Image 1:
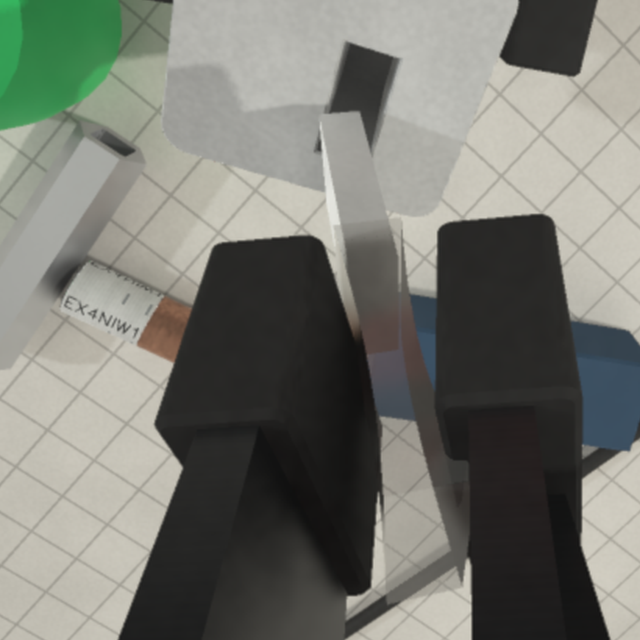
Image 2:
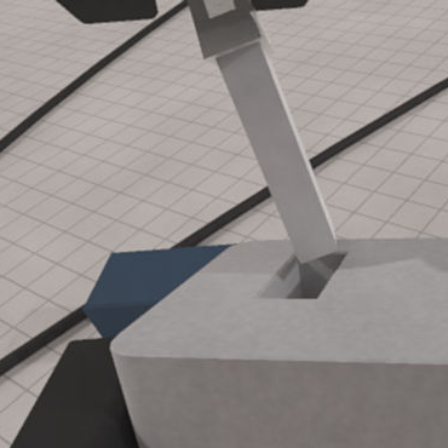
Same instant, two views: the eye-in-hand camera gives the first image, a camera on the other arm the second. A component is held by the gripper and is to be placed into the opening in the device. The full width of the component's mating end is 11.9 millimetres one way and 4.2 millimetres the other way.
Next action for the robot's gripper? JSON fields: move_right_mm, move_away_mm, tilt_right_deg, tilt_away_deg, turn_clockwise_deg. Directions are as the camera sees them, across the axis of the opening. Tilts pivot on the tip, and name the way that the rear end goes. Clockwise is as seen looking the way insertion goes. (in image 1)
{"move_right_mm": 0.1, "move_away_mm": -5.7, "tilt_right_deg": -16, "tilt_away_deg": 0, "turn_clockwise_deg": 16}
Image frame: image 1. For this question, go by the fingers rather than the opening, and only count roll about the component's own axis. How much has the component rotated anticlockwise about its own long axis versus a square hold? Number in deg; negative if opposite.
-10
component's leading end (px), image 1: (341, 156)
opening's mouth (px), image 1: (356, 107)
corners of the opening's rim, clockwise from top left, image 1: (344, 41), (400, 59), (367, 166), (316, 151)
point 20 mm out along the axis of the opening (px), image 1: (326, 218)
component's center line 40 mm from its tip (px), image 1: (413, 481)
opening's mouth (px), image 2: (305, 272)
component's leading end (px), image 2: (318, 245)
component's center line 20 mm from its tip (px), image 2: (244, 57)
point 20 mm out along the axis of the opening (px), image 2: (279, 58)
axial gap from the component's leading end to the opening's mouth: 1.1 mm
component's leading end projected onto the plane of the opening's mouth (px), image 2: (320, 255)
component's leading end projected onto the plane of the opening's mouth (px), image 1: (343, 151)
